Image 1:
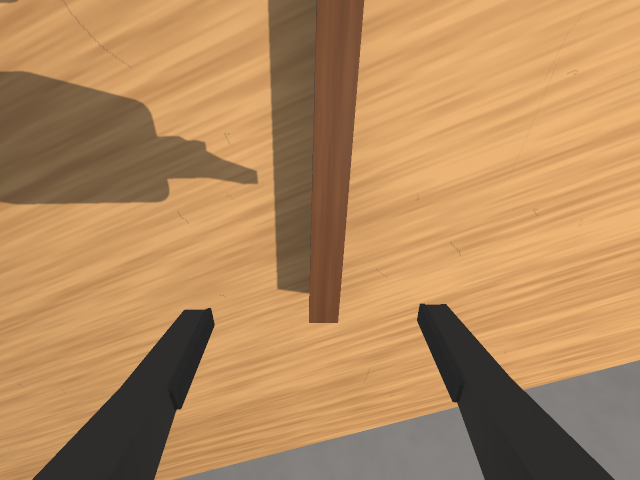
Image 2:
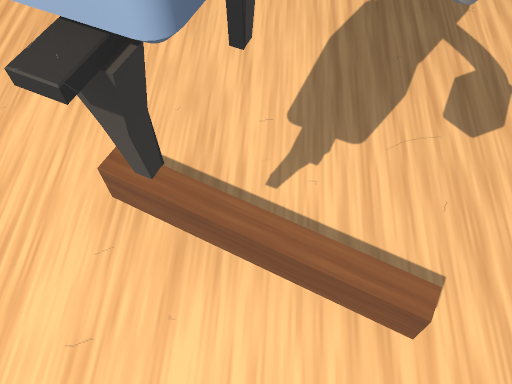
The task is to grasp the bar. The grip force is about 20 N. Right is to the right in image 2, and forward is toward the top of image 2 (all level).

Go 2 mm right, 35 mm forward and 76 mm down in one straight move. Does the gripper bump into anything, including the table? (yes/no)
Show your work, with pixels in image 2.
Path of the gripper's tip: (199, 99) to (222, 148)
Height above the table: 95 mm to 19 mm
After 73 mm, a finger hits the bar at (185, 187).
Answer: yes
